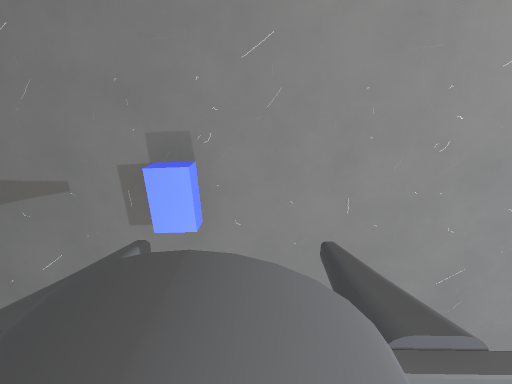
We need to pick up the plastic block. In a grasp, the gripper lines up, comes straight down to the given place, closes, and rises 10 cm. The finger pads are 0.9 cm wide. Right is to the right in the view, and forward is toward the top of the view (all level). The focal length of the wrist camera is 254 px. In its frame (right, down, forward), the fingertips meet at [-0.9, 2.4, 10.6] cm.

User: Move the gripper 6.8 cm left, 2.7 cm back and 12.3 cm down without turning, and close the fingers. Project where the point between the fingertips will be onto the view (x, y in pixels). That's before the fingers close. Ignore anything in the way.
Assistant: [174, 202]

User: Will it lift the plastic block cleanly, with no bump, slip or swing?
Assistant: Yes

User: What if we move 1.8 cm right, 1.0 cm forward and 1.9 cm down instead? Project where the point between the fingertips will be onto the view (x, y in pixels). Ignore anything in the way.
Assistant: [276, 209]

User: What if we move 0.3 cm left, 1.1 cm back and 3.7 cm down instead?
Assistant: [236, 231]

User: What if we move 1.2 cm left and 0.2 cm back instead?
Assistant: [207, 253]

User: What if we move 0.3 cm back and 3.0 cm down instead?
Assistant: [240, 223]
